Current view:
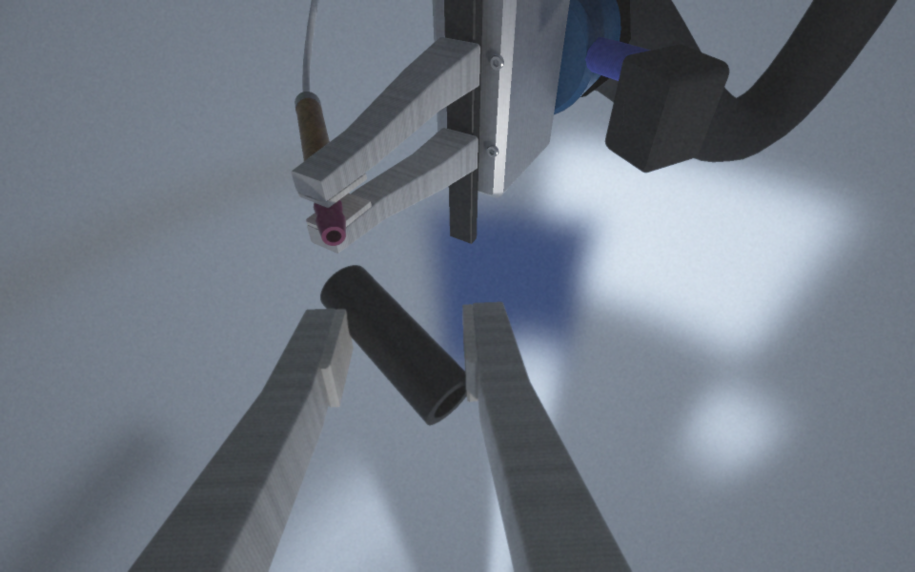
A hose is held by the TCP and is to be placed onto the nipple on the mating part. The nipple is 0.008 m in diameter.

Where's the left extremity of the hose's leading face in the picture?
[319, 299]
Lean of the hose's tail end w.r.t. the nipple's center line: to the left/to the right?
right
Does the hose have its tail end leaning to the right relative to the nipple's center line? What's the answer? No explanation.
yes
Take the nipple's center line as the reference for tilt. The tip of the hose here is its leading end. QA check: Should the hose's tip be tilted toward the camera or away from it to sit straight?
The tip should be tilted 7.9° away from the camera.
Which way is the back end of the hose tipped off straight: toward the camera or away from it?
The back end is tipped away from the camera.
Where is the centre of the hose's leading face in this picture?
[343, 286]
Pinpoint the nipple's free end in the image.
[333, 236]
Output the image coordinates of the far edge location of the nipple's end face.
[335, 245]
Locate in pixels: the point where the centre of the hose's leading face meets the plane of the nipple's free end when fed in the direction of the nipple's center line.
[332, 227]
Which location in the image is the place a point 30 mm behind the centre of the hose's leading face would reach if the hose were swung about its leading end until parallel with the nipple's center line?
[365, 397]
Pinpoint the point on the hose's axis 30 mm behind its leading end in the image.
[429, 378]
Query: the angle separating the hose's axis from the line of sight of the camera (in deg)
55.1°
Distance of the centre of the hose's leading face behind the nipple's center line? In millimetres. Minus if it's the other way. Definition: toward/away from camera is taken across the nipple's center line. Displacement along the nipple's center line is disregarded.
-2.8
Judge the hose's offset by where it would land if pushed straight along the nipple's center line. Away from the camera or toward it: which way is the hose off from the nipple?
toward
